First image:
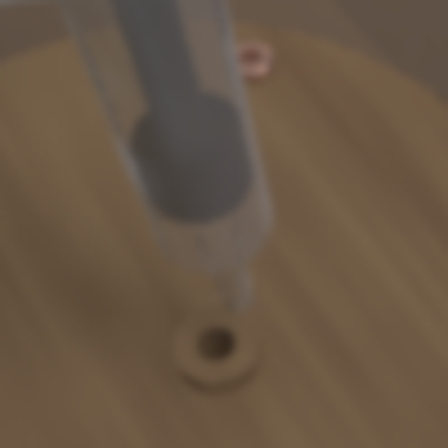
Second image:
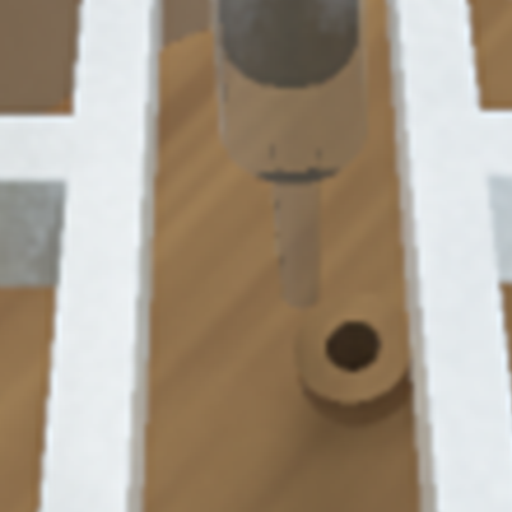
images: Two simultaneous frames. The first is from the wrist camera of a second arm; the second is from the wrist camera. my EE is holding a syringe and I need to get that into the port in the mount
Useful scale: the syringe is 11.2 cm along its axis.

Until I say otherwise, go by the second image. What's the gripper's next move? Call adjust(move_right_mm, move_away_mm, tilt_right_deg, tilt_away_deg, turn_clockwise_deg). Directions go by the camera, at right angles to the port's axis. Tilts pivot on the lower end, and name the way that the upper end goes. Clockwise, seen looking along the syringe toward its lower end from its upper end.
adjust(2.9, -2.8, -8, 0, 0)
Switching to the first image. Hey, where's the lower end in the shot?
(238, 299)
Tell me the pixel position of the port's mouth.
(216, 343)
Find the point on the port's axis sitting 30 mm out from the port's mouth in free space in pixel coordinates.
(171, 181)
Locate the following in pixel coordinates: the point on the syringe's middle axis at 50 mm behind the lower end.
(155, 37)
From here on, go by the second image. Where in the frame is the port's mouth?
(353, 345)
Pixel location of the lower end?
(300, 291)
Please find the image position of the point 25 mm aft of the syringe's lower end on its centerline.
(291, 68)
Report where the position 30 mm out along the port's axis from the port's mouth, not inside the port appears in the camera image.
(288, 96)
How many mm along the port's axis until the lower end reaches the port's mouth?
5 mm
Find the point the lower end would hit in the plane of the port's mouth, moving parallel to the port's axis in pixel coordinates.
(310, 326)
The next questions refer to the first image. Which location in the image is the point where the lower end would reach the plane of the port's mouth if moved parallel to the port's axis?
(243, 320)
